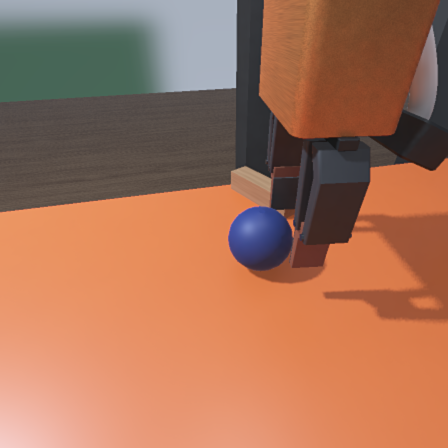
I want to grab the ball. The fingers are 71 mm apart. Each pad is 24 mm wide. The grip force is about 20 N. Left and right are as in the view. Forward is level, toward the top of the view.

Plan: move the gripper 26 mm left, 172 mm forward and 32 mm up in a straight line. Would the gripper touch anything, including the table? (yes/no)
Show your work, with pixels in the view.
Path of the gripper's tip: (292, 232) to (248, 131)
Height above the table: 36 mm to 68 mm
After 18 mm, a finger hits the ball at (282, 243).
Answer: yes
